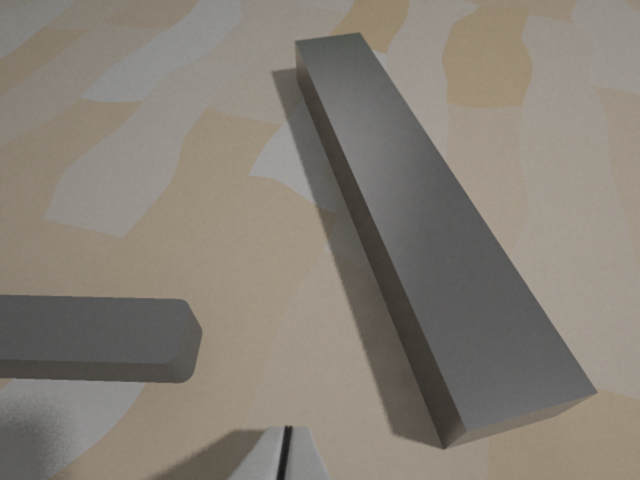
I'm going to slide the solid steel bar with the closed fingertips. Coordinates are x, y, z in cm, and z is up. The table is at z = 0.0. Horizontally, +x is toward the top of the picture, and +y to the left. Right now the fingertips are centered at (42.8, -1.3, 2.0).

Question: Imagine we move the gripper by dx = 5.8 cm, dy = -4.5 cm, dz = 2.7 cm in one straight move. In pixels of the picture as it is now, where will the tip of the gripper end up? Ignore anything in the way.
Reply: (428, 224)

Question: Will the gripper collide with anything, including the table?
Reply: No
